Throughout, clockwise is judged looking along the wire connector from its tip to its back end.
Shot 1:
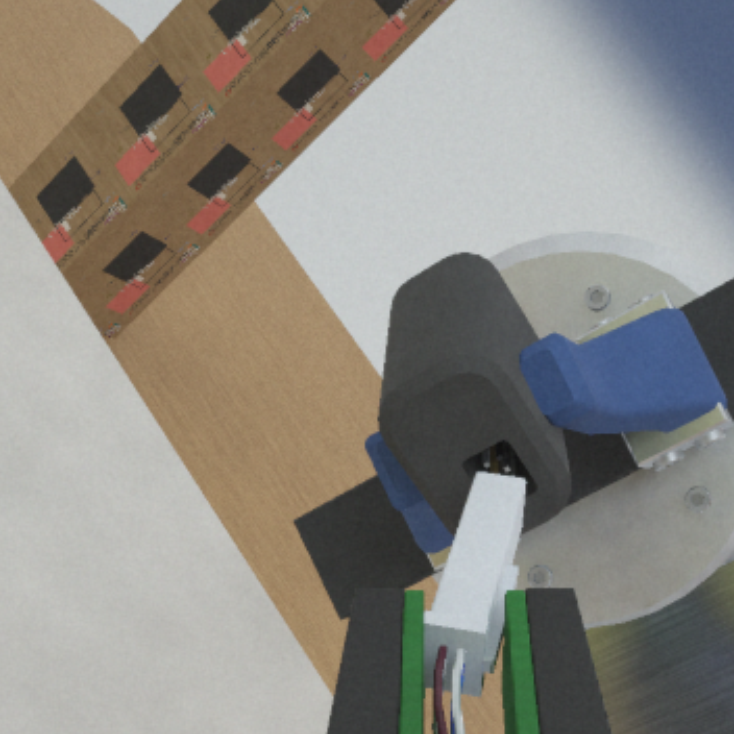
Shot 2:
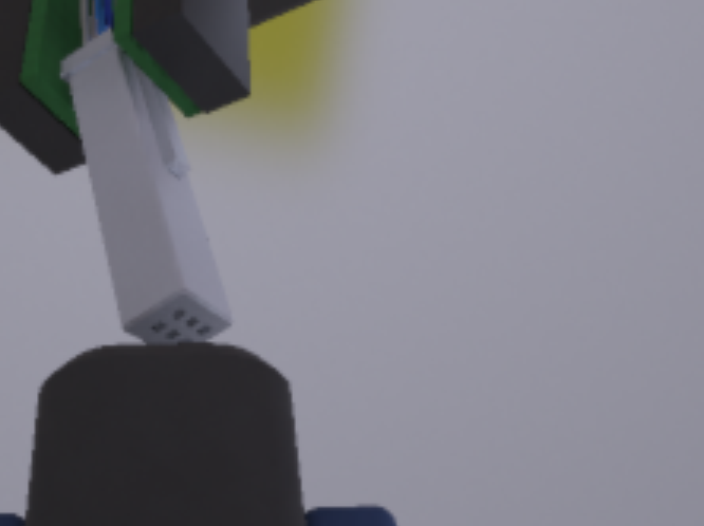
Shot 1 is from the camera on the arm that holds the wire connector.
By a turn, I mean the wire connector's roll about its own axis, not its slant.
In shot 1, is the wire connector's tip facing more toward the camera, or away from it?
Away
